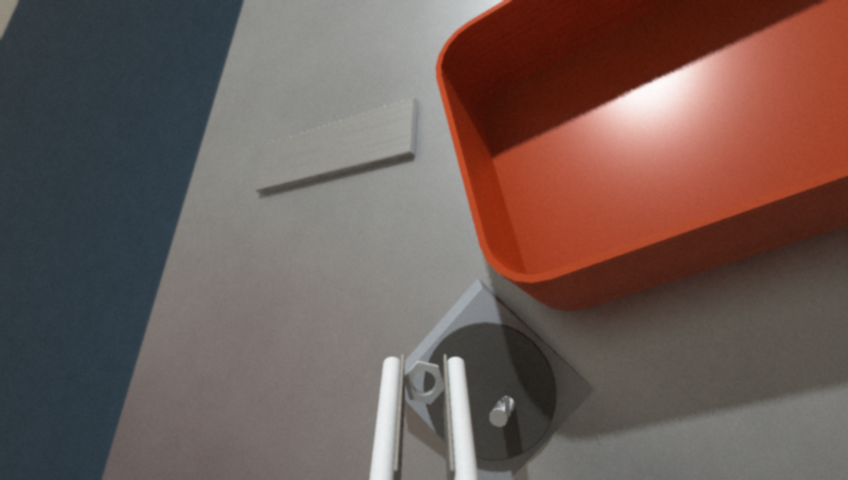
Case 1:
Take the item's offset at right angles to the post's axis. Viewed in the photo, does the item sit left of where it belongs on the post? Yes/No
Yes

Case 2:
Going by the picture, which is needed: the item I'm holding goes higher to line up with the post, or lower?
lower

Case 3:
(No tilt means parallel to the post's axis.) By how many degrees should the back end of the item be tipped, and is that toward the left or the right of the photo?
16.9°, toward the left.

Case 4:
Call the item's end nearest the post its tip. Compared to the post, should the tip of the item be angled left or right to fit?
Right.
